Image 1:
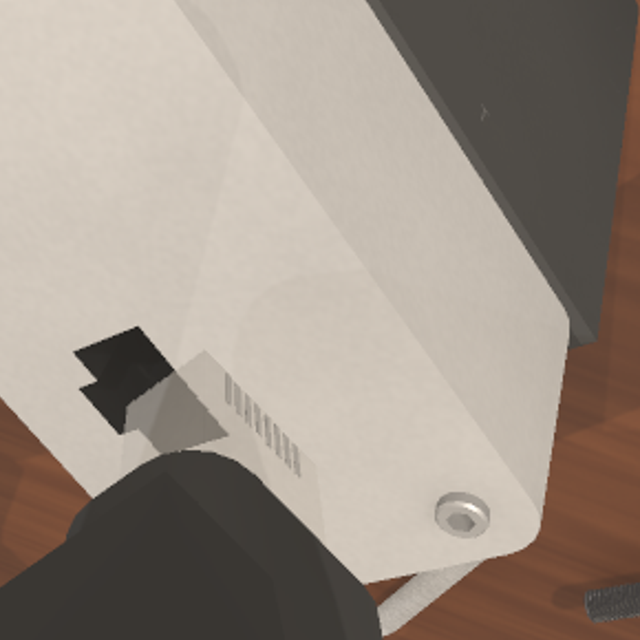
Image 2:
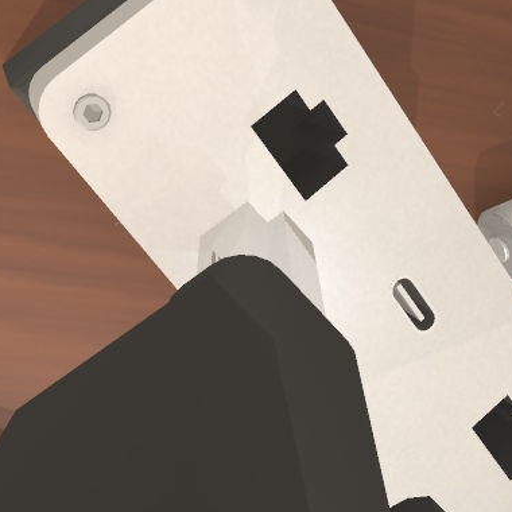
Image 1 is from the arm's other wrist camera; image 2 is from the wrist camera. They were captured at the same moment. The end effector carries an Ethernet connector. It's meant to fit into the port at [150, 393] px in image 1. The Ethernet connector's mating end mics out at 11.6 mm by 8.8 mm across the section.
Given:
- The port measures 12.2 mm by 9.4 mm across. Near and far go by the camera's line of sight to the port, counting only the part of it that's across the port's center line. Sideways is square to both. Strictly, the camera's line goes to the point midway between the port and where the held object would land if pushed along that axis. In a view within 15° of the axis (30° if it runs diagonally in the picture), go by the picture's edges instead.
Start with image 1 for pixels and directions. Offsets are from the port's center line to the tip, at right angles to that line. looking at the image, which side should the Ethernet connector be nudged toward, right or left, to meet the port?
left

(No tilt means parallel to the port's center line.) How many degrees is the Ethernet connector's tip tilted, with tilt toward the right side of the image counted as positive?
-12°

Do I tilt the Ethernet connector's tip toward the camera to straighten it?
Yes.

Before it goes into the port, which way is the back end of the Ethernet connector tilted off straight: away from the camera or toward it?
The back end is tilted 19° toward the camera.

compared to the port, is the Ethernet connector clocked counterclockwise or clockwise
counterclockwise

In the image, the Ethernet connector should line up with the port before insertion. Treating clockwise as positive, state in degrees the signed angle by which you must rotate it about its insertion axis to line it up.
+5°

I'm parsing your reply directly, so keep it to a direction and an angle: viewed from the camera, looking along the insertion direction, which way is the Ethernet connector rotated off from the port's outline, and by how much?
counterclockwise 5°

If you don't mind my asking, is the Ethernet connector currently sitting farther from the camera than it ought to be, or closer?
closer

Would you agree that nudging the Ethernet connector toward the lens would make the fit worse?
Yes

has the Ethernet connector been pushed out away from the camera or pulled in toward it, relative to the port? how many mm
pulled in toward the camera, 12 mm
